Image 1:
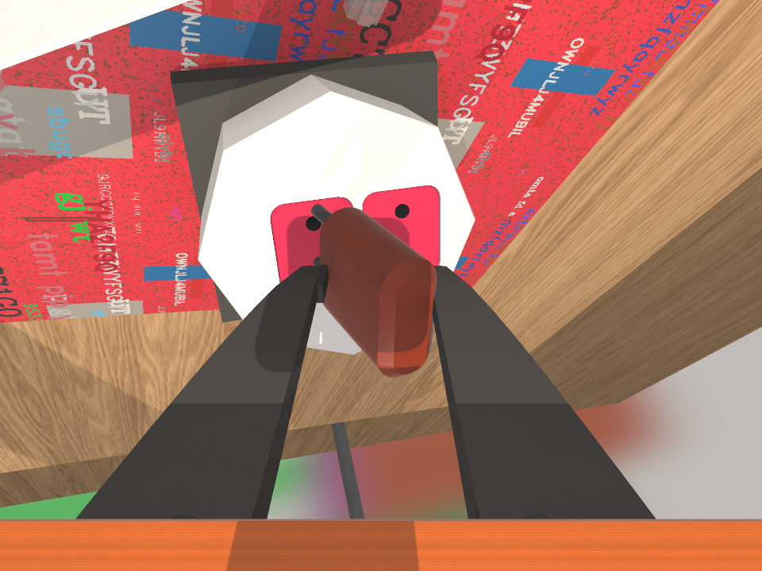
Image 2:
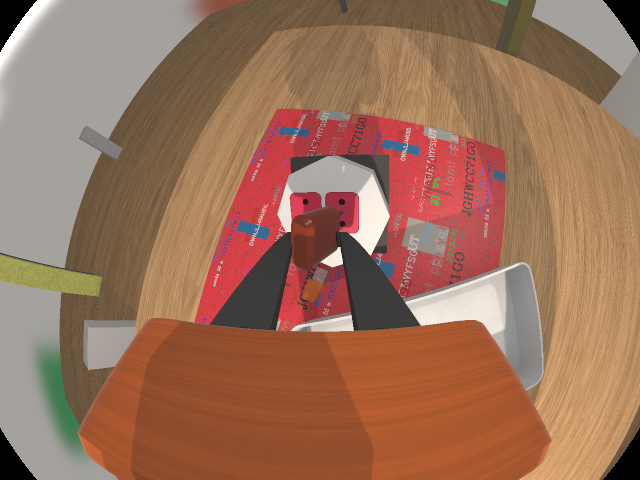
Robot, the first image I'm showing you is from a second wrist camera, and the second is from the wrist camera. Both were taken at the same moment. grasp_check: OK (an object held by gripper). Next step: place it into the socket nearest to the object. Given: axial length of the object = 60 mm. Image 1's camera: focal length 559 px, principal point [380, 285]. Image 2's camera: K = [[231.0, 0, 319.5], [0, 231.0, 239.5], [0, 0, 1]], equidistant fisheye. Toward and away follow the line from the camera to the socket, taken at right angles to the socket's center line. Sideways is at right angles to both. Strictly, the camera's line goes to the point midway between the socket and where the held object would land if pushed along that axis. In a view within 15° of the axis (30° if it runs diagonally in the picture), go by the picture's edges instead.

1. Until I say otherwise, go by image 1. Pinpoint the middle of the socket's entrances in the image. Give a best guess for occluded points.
[316, 248]
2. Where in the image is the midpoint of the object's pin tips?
[317, 236]
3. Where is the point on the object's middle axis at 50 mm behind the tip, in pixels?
[392, 307]
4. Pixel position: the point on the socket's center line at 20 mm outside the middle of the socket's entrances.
[325, 272]
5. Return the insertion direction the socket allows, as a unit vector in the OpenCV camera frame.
[-0.25, -0.44, 0.86]
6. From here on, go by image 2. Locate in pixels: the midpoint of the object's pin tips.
[340, 224]
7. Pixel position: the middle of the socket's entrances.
[342, 213]
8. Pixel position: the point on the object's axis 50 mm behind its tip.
[308, 240]
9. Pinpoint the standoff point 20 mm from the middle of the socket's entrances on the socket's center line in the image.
[337, 219]
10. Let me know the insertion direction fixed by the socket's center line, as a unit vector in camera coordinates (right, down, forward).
[0.25, -0.35, 0.90]
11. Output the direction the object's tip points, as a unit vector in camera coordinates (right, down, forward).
[0.49, -0.27, 0.83]
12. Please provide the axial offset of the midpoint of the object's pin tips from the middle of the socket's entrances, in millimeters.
7 mm
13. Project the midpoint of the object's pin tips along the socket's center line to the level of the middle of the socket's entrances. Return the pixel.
[342, 221]
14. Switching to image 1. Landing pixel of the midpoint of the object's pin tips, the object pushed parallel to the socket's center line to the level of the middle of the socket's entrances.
[314, 228]
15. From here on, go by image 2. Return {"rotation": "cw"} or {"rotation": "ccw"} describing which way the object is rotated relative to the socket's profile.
{"rotation": "cw"}
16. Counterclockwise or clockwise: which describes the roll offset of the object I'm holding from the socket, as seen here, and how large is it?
Clockwise, 3°.
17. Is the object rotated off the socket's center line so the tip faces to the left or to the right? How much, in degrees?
right, 14°
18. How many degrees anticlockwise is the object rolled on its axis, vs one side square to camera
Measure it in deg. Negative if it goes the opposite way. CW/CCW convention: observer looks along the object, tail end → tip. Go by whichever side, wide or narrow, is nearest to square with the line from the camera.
-33
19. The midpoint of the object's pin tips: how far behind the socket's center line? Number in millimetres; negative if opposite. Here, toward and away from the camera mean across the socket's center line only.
6
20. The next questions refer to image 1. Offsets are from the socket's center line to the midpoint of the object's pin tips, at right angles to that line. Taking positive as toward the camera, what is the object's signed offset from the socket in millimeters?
+7 mm
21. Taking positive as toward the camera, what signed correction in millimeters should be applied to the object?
-7 mm
